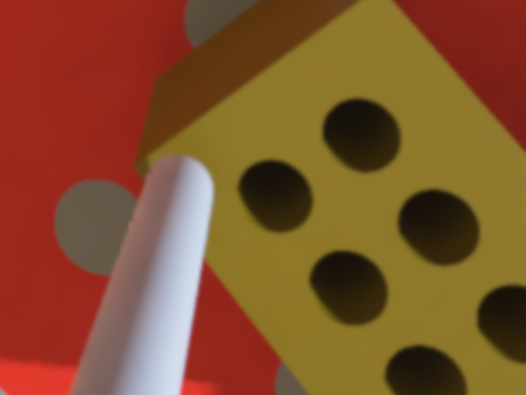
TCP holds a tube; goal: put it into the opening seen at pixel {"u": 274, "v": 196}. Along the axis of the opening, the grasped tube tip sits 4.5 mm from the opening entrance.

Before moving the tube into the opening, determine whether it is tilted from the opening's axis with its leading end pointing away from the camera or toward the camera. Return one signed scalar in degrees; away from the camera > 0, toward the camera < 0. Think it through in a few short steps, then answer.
If it were straight, the tube would be seen about 18° from end-on
It's seen about 20° from end-on
Its tail end leans 20 - 18 = 2° away from the camera, so its leading end points toward the camera
So: -2
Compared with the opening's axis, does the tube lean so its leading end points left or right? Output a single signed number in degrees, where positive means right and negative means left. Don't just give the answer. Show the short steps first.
Leading end at (180, 184)
50 mm back along its center line: (137, 346)
If it were straight, that would be at (164, 338)
The difference has a component of 27.8 px left
At about 9.93 px/mm, that's 27.8 / 9.93 = 2.8 mm
Its tail end leans asin(2.8 / 50) = 3° that way, so its leading end points right
So: 3
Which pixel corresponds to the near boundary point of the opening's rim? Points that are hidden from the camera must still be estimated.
(273, 159)
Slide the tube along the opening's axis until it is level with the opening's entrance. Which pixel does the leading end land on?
(181, 175)
